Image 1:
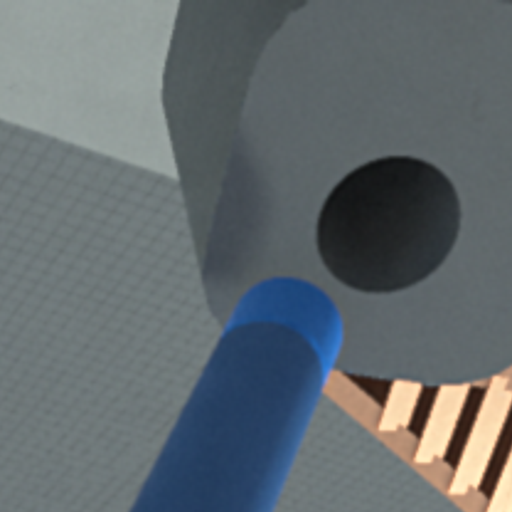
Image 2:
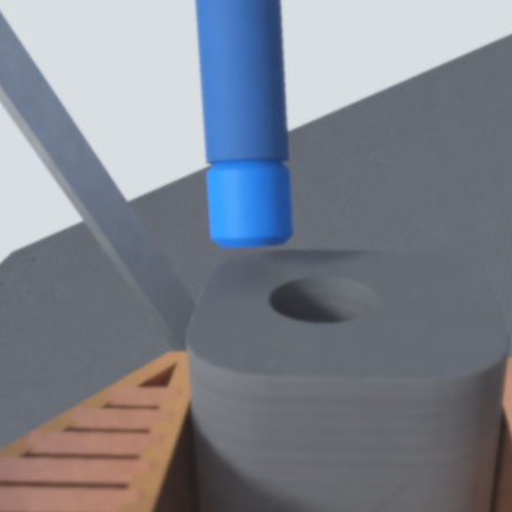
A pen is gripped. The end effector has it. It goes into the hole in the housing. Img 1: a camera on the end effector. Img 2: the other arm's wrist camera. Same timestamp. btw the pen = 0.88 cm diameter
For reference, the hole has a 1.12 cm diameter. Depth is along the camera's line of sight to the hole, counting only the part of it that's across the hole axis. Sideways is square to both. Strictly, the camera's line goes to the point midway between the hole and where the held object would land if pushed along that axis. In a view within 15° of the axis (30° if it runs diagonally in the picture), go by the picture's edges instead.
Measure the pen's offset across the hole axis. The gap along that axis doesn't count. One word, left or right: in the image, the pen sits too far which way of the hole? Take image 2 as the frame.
left

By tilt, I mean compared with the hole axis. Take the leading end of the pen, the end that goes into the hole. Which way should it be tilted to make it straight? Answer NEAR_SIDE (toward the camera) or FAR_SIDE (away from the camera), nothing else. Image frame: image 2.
FAR_SIDE

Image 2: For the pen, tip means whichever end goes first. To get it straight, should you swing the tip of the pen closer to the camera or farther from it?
farther

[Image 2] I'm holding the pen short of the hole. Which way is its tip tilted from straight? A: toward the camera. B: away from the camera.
A

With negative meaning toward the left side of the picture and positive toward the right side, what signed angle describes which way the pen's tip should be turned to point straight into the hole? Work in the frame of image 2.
-2°

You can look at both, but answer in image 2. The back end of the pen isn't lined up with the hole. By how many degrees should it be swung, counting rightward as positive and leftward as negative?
+2°

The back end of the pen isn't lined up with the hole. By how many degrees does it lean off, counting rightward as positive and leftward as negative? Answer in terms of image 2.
-2°

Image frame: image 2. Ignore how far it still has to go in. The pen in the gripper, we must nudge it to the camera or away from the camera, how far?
To the camera, 7 mm.

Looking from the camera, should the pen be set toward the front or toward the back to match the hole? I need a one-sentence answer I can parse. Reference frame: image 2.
It should be set toward the front.

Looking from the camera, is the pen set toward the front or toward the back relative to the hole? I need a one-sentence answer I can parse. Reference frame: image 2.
It is set toward the back.
